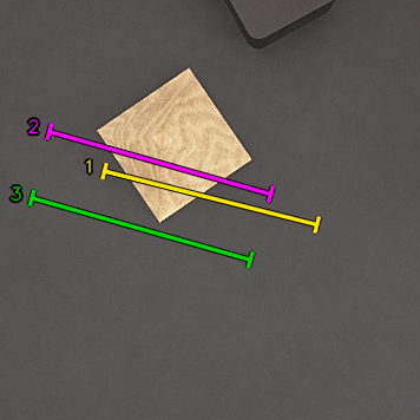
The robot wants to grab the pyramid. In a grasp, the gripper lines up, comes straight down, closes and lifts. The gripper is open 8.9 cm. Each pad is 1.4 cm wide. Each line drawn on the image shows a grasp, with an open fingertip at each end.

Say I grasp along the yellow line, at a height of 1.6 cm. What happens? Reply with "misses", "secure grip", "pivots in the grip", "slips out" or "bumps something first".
slips out
